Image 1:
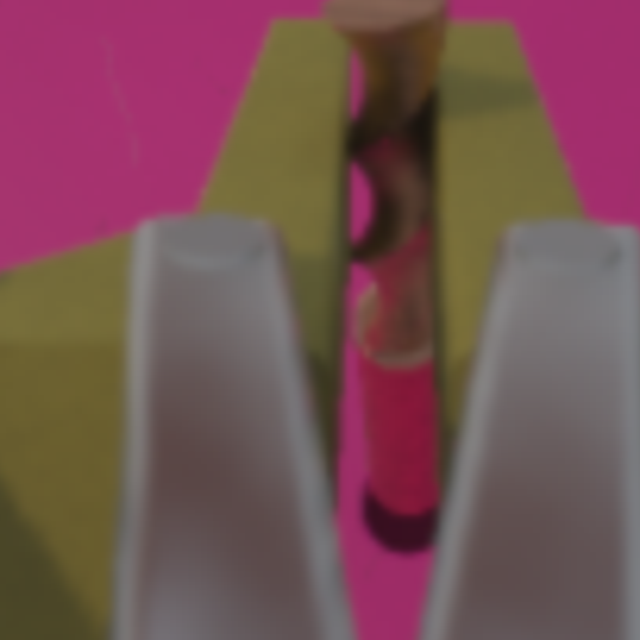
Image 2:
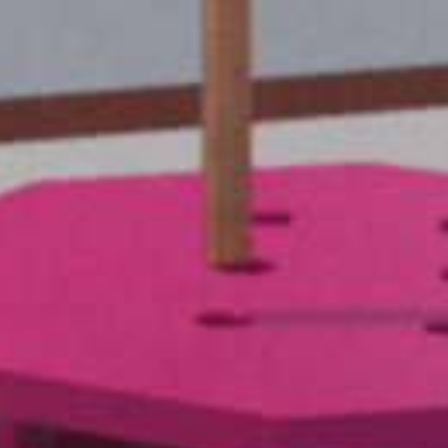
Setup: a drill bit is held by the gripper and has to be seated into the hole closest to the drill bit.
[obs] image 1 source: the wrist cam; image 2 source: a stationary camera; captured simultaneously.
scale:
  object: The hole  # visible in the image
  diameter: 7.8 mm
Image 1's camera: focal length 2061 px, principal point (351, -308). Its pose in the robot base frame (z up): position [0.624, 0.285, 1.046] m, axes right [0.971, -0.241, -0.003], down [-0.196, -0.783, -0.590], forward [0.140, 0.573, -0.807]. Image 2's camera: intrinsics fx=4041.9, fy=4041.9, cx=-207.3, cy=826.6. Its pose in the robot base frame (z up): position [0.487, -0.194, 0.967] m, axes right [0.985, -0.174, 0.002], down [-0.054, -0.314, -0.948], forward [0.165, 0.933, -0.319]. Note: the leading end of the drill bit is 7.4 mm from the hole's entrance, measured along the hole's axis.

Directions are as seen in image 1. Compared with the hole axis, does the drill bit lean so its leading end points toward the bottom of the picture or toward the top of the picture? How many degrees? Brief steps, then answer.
Leading end at (408, 475)
50 mm back along its center line: (397, 255)
If it were straight, that would be at (416, 314)
The difference has a component of 59.6 px toward the top of the picture
At about 15.34 px/mm, that's 59.6 / 15.34 = 3.9 mm
Its tail end leans asin(3.9 / 50) = 4° that way, so its leading end points toward the bottom of the picture
Answer: down, 4 degrees
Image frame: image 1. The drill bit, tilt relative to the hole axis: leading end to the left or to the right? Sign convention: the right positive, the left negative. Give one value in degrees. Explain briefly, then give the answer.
Leading end at (408, 475)
50 mm back along its center line: (397, 255)
If it were straight, that would be at (416, 314)
The difference has a component of 18.6 px to the left
At about 15.34 px/mm, that's 18.6 / 15.34 = 1.2 mm
Its tail end leans asin(1.2 / 50) = 1° that way, so its leading end points to the right
Answer: 1
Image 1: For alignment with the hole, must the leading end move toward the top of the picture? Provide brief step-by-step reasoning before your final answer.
Leading end at (408, 475), hole at (406, 506)
Gap along the axis ≈ 7.4 mm
Pushed straight in, it lands at (407, 493)
Its miss has a component of 13.0 px toward the top of the picture
Scale that way ≈ 11.98 px/mm
Offset = 13.0 / 11.98 = 1.1 mm
Answer: no
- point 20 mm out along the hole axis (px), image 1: (409, 457)
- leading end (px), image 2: (226, 263)
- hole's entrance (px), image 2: (224, 319)
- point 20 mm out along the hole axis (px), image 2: (228, 174)
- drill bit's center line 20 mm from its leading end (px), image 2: (226, 115)
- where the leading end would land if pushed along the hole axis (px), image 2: (224, 316)
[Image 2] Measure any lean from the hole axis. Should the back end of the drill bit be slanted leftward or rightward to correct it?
It should be slanted rightward.
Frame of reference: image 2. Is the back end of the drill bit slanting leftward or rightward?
It slants leftward.
